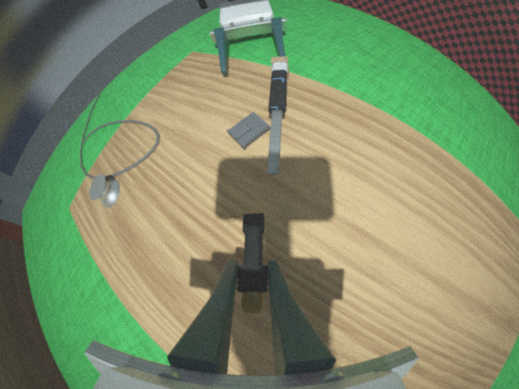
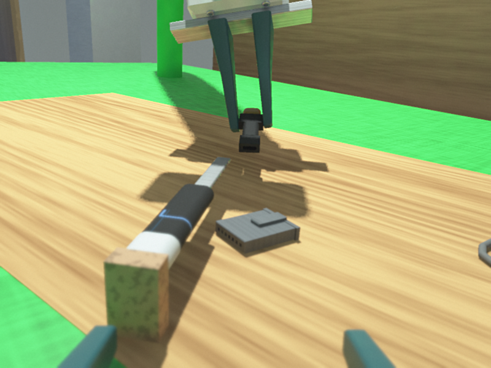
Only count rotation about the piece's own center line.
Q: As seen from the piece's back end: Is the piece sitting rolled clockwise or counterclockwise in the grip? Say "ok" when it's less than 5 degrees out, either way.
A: counterclockwise
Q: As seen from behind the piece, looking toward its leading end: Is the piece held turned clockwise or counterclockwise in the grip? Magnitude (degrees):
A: 11 degrees counterclockwise
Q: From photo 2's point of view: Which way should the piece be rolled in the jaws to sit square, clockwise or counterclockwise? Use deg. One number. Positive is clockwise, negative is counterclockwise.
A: -11
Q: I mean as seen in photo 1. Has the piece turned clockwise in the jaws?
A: no
